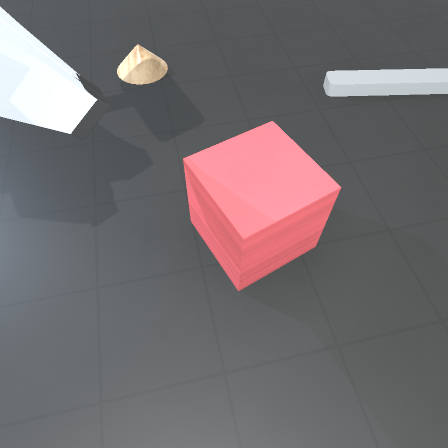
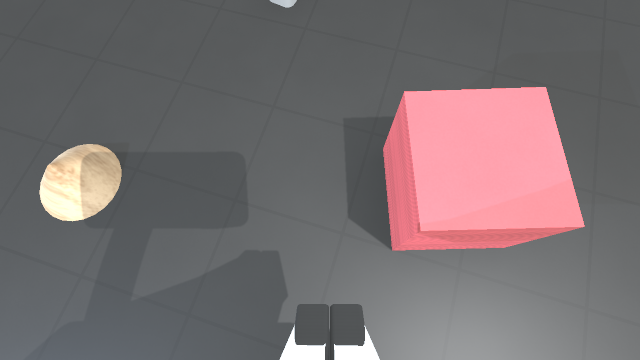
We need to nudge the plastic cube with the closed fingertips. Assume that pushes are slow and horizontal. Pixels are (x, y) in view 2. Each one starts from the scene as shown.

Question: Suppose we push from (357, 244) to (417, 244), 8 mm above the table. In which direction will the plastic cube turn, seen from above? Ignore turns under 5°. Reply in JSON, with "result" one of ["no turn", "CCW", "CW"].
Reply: {"result": "CCW"}

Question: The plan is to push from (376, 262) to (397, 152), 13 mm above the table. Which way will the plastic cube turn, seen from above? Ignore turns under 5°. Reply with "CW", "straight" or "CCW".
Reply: CW

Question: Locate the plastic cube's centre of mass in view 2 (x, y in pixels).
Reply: (459, 178)

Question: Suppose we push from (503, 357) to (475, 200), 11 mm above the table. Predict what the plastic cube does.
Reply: It slides, and turns counterclockwise by about 15° (seen from above).

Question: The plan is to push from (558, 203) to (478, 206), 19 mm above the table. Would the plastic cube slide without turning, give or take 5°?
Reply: No
